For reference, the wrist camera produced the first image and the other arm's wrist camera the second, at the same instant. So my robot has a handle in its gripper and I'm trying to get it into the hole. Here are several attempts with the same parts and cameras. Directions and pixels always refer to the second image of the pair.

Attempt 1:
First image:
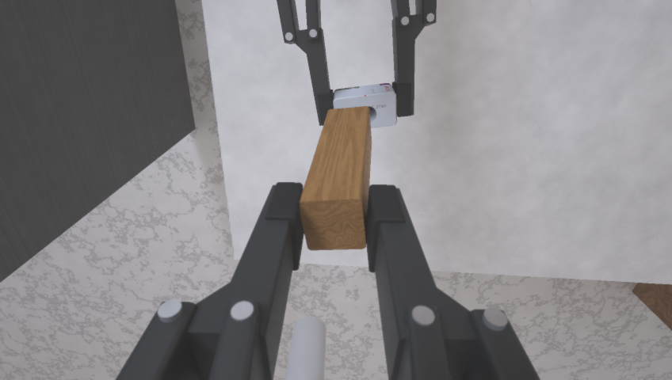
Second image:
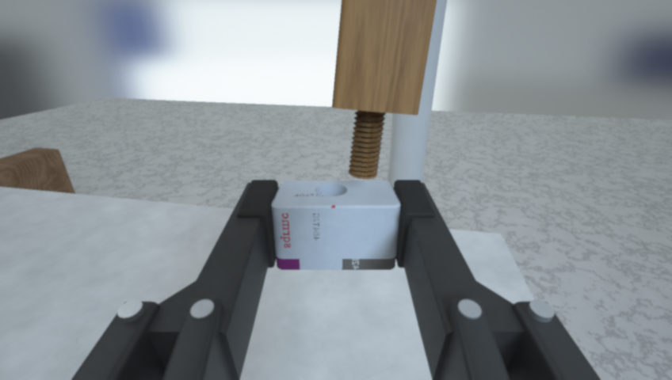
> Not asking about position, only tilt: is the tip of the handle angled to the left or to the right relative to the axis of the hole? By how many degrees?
4.9° left

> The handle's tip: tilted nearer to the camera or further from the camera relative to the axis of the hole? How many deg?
0.7° further

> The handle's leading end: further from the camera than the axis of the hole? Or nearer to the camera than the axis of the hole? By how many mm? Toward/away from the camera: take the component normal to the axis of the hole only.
2.7 mm nearer
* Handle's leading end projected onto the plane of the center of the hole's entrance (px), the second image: (361, 193)

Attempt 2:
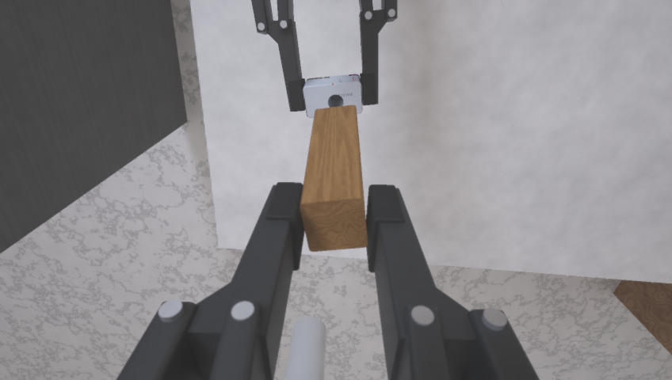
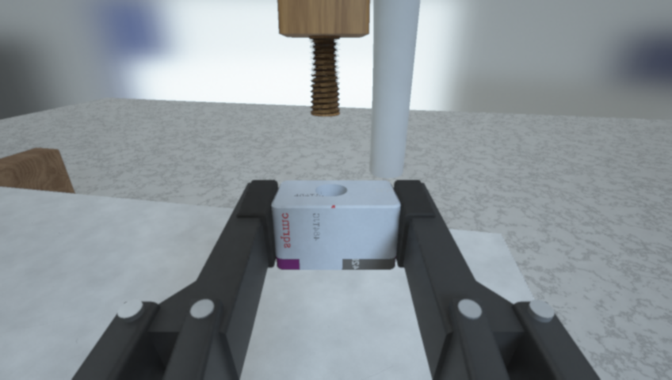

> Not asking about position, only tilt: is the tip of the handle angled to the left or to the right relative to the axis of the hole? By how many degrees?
0.0°

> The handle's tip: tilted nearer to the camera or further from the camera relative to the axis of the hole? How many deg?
0.0°

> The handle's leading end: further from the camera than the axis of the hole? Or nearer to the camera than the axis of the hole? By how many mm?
0.4 mm further
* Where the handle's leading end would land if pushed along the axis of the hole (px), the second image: (326, 189)

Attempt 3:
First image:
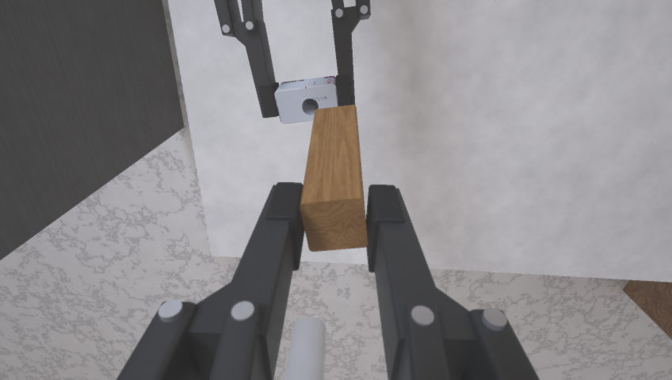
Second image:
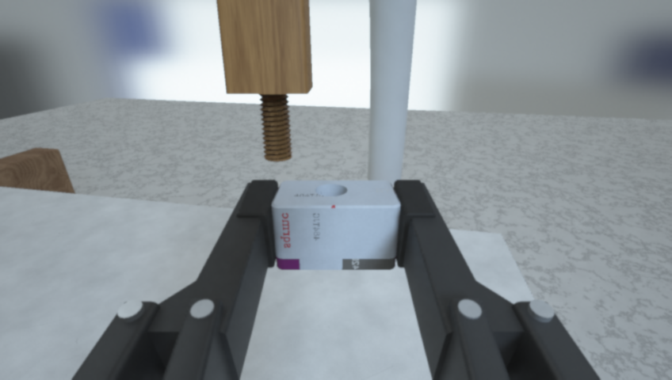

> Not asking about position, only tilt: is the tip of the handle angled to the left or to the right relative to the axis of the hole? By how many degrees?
0.0°

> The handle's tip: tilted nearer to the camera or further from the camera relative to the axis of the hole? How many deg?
0.0°

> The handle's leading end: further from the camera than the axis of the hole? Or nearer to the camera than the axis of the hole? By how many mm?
5.8 mm further
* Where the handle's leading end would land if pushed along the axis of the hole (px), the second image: (280, 185)

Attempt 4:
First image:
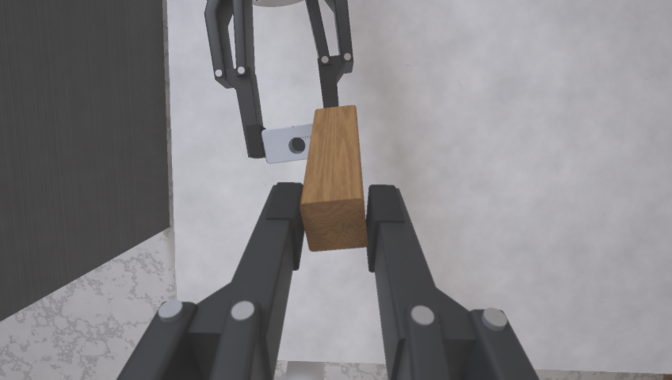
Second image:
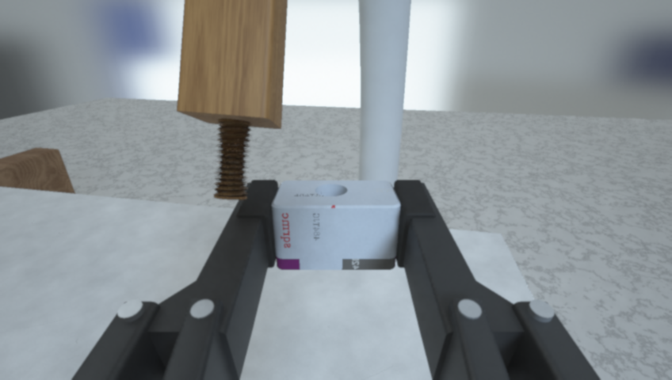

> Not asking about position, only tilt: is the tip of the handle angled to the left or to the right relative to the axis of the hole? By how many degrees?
7.6° left

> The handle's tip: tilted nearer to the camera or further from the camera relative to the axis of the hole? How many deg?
18.2° nearer

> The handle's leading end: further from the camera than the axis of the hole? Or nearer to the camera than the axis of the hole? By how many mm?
11.8 mm nearer
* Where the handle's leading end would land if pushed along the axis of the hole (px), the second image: (232, 211)

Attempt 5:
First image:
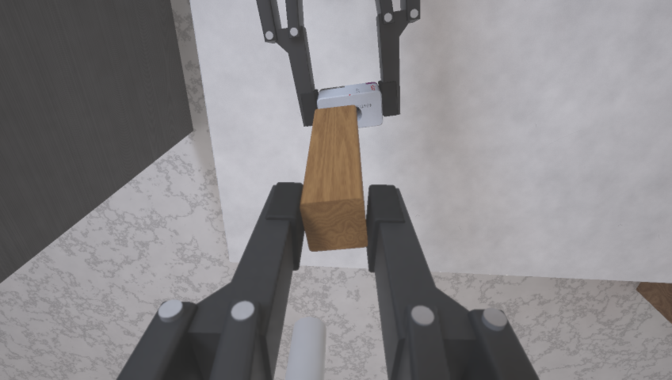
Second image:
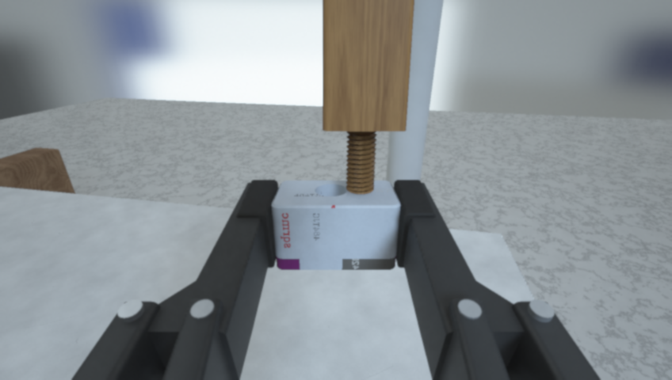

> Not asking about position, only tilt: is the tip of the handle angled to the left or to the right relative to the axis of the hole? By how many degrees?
0.0°

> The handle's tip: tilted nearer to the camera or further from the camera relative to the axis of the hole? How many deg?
0.0°

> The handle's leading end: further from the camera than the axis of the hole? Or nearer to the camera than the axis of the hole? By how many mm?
1.4 mm nearer
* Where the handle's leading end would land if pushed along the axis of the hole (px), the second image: (359, 191)
